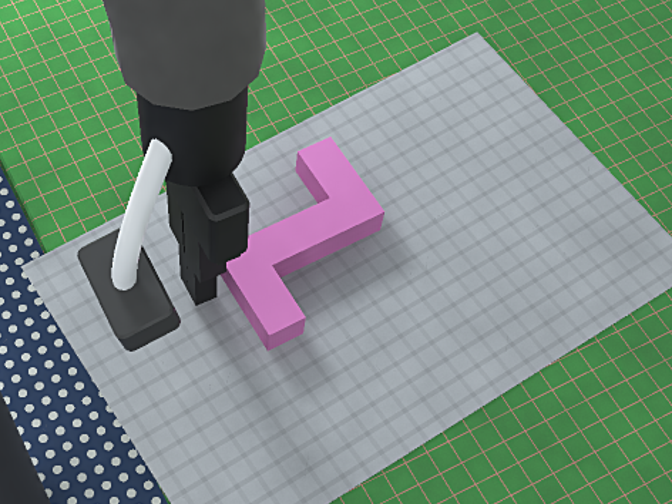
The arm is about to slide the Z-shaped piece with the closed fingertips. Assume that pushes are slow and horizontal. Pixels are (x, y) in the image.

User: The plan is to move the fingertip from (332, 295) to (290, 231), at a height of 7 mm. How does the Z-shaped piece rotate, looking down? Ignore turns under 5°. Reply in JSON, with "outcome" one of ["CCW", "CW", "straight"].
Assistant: {"outcome": "straight"}
